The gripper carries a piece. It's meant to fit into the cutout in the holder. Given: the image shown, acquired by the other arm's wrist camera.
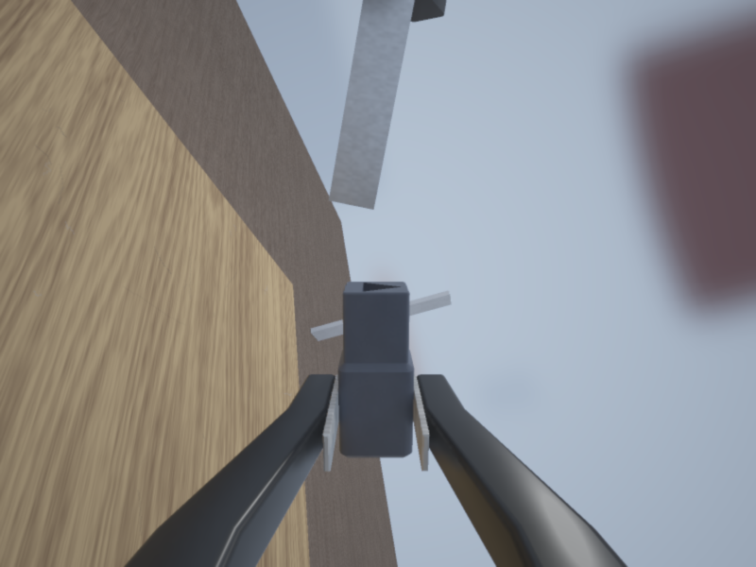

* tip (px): (352, 205)
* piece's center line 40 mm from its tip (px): (388, 11)
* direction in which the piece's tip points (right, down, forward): [-0.20, 0.96, 0.20]
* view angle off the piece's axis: 89 deg
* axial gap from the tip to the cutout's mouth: 22 mm
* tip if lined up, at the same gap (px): (376, 205)
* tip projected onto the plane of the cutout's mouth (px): (353, 298)
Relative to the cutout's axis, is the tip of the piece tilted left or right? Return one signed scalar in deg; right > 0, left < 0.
-11
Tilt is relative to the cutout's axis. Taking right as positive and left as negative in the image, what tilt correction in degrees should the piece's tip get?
11°
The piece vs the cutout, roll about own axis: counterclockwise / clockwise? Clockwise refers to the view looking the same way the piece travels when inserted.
clockwise
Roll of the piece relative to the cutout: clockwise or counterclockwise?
clockwise
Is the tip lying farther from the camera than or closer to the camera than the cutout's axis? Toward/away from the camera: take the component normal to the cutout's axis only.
closer
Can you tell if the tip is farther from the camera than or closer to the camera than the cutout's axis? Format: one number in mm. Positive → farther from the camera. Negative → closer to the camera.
-14
